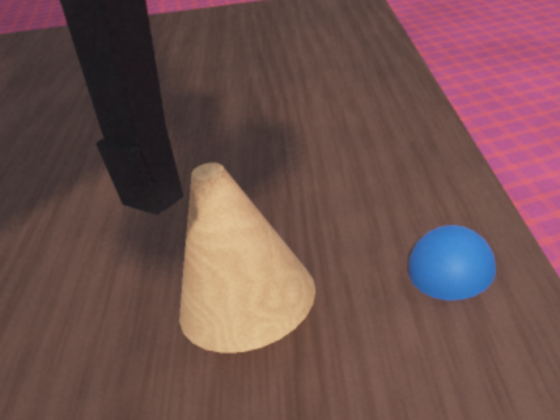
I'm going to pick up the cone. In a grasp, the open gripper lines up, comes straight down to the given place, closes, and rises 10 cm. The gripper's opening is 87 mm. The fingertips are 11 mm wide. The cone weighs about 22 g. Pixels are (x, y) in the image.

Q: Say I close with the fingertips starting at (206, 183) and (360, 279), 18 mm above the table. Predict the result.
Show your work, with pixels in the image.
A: Way in: clear.
The fingers overlap it by 8 mm from their tips.
They only catch its edge, so the first finger pushes it aside.
Answer: A finger catches its edge, and pushes it aside.
